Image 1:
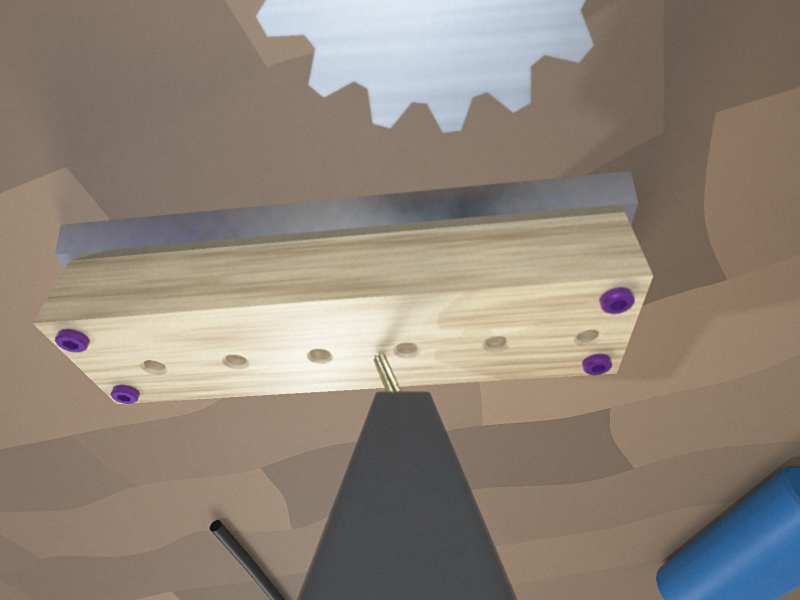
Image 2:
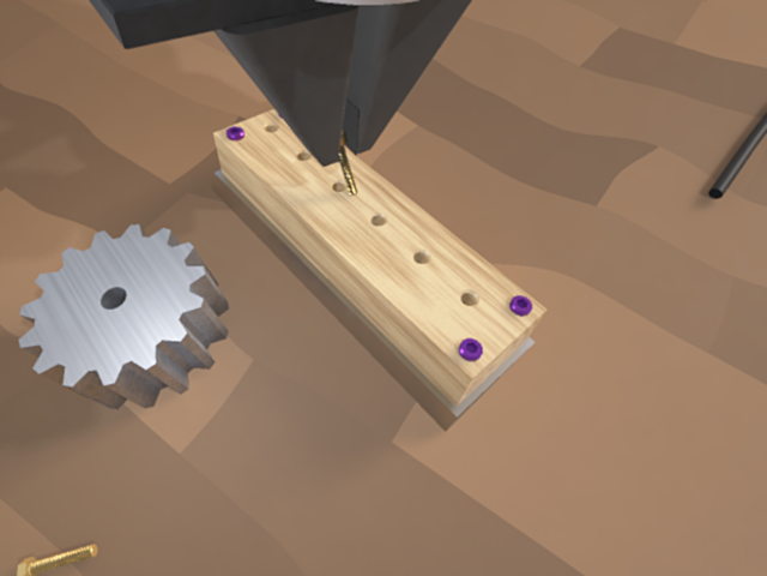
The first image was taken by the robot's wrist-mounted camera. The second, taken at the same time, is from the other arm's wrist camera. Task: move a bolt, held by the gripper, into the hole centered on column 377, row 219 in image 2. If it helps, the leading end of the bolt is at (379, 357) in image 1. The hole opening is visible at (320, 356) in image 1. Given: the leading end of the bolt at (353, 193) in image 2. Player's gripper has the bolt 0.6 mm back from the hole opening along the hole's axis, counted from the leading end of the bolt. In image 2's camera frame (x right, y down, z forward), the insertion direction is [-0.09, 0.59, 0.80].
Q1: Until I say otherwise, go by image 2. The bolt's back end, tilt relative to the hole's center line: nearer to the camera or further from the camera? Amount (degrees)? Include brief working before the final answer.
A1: Leading end at (353, 193)
10 mm back along its center line: (345, 166)
If it were straight, that would be at (355, 169)
The difference has a component of 3.6 px further from the camera
At about 2.15 px/mm, that's 3.6 / 2.15 = 1.7 mm
Its back end leans asin(1.7 / 10) = 10° that way, so its leading end points nearer to the camera
Final answer: 10 degrees further
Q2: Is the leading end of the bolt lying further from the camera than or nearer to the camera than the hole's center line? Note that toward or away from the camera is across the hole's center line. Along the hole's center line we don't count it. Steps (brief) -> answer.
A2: Image 2: leading end at (353, 193), hole at (377, 219)
Image 1: leading end at (379, 357), hole at (320, 356)
Let g be the gap along the axis, d the offset away from image 2's camera, and s the offset to the right in image 2
s ≈ -8.4 mm
In image 2 it looks 7.3 mm out along the axis: 0.7 g + 0.71 d + 0.03 s = 7.3
In image 1 it looks 12.7 mm across the axis (right is positive): 0.88 d - 0.47 s = 12.7
Solving: g = 0.7 mm, d = 9.9 mm
Final answer: Further
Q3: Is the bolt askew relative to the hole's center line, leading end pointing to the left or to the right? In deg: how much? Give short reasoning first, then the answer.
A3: Leading end at (353, 193)
10 mm back along its center line: (345, 166)
If it were straight, that would be at (355, 169)
The difference has a component of 10.2 px to the left
At about 3.27 px/mm, that's 10.2 / 3.27 = 3.1 mm
Its back end leans asin(3.1 / 10) = 18° that way, so its leading end points to the right
Final answer: 18 degrees right
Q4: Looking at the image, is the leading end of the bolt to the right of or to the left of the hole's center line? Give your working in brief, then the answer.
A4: Leading end at (353, 193), hole at (377, 219)
Gap along the axis ≈ 0.6 mm
Pushed straight in, it lands at (353, 194)
Its miss has a component of 26.4 px to the left
Scale that way ≈ 3.15 px/mm
Offset = 26.4 / 3.15 = 8.4 mm
Final answer: Left
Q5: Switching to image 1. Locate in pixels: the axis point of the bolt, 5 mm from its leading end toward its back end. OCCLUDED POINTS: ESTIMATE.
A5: (386, 374)
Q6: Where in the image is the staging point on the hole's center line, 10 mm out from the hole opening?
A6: (315, 396)
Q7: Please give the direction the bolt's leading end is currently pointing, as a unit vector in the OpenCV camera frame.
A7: [-0.33, -0.62, 0.72]
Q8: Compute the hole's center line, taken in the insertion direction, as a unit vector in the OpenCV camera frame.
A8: [0.00, -0.76, 0.65]
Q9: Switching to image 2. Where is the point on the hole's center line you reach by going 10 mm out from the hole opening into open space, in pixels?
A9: (380, 195)
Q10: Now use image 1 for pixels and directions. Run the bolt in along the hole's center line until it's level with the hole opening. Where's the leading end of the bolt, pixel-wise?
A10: (379, 355)
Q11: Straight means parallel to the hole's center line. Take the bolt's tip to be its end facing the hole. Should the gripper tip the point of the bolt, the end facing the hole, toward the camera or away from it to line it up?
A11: Toward the camera
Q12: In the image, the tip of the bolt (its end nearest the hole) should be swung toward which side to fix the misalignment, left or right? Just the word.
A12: right
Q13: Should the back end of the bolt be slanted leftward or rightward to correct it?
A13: It should be slanted leftward.
